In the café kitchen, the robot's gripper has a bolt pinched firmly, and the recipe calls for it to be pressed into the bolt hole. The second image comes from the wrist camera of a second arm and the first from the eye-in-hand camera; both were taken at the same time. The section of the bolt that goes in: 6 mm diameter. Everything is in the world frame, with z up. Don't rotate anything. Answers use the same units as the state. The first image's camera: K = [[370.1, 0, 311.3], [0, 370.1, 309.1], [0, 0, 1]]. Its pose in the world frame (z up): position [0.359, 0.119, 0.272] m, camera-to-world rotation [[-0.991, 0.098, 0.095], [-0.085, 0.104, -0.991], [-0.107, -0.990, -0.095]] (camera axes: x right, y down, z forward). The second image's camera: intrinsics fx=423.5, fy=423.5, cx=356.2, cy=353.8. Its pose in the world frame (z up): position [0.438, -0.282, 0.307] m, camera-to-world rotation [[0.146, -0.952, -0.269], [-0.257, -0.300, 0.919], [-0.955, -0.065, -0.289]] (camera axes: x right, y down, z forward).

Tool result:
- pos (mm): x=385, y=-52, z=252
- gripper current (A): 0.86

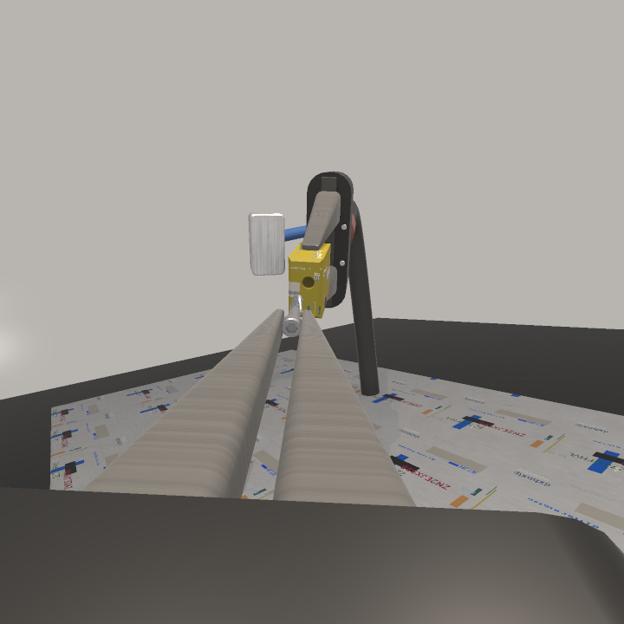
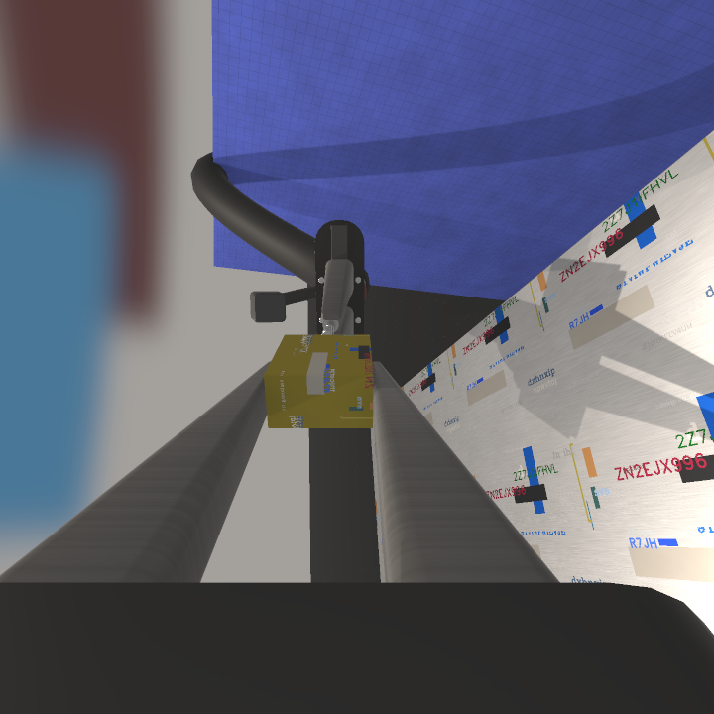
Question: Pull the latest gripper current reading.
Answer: 0.86 A
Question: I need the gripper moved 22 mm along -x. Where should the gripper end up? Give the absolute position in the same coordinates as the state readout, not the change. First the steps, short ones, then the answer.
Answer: Now at x=385, y=-52, z=252
Move by x=-22, y=0, z=0
x: 385 - 22 = 363
y: -52 + 0 = -52
z: 252 + 0 = 252
Final answer: x=363, y=-52, z=252
